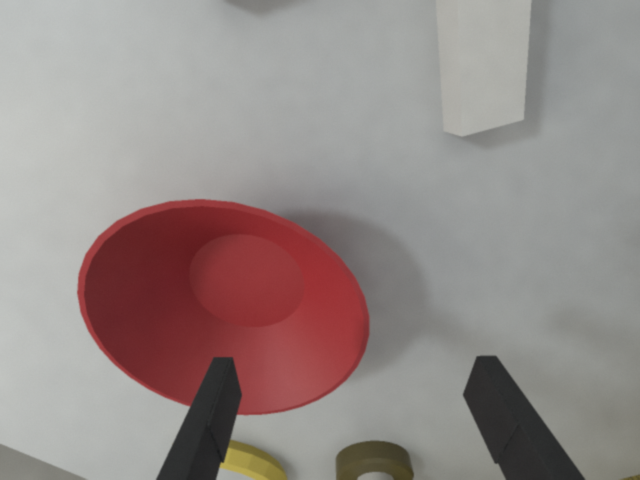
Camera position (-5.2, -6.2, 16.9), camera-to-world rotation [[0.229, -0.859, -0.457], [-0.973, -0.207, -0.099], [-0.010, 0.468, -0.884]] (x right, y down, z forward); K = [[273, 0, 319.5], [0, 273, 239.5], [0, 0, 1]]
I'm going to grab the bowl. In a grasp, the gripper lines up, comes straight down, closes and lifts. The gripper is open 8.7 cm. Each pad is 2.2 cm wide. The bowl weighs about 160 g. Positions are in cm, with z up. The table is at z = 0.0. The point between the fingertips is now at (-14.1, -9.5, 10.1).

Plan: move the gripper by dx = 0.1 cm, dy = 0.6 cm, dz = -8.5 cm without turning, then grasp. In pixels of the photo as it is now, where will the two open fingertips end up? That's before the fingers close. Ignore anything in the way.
(264, 255) and (399, 253)

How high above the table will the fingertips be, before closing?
1.6 cm

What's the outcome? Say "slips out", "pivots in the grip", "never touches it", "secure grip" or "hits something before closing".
pivots in the grip

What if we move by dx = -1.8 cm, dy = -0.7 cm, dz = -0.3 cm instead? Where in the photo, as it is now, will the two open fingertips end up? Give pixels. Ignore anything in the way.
(252, 400) and (459, 399)

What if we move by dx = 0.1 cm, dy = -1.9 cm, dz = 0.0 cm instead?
(287, 383) and (516, 382)

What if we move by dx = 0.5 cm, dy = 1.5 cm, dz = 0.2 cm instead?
(196, 368) and (440, 367)

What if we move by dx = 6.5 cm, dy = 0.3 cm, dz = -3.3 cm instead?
(271, 186) and (504, 183)

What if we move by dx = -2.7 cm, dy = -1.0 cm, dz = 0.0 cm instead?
(256, 420) and (460, 420)

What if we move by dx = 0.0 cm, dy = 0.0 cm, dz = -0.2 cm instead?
(239, 371) and (465, 370)

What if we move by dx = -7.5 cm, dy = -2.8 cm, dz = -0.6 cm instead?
(280, 464) and (445, 464)

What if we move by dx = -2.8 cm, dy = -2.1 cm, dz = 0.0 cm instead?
(280, 424) and (482, 424)
